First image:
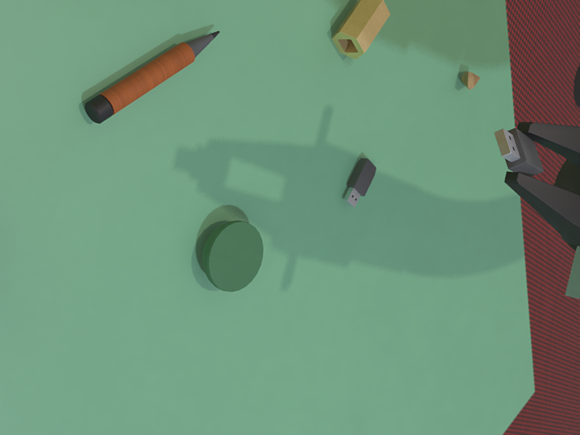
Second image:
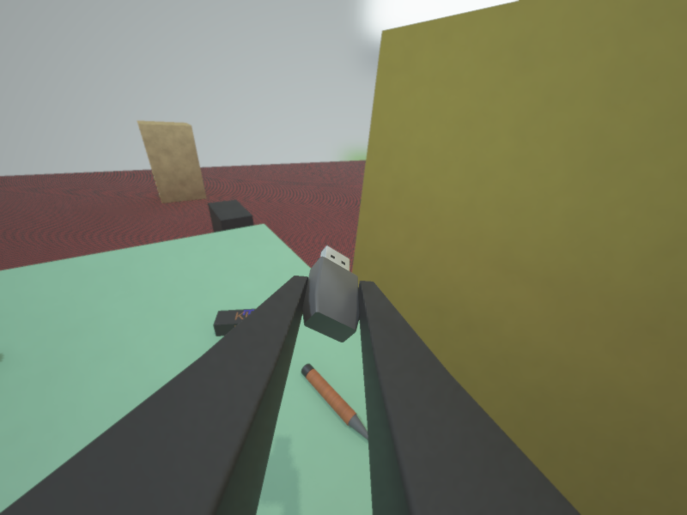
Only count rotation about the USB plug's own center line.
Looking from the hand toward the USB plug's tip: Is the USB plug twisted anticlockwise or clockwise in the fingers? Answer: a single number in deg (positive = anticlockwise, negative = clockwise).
-31
